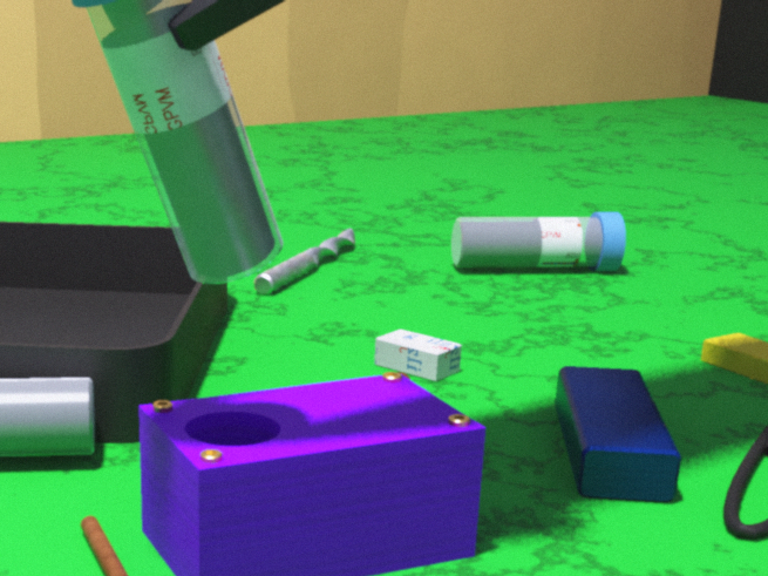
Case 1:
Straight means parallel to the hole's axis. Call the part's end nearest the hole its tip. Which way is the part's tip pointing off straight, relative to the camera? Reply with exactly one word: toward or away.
away

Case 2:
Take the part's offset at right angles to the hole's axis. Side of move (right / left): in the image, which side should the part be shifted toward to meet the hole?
Left

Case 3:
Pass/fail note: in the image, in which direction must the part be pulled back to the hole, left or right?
Left

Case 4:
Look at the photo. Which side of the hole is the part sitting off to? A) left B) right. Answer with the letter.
B

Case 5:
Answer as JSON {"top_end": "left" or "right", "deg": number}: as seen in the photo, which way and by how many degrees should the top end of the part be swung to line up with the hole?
{"top_end": "right", "deg": 19.0}

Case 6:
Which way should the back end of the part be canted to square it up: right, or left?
It should be canted right.

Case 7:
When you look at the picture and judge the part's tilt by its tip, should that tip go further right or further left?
The tip should go further left.
